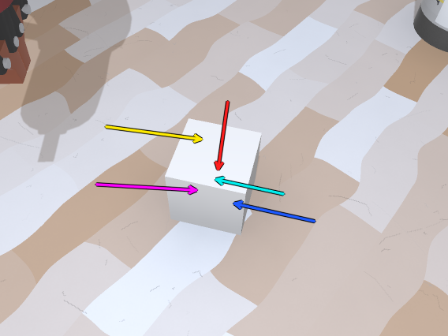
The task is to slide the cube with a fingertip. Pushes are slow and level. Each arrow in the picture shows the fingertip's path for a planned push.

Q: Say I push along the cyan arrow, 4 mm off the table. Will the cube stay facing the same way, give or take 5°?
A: No
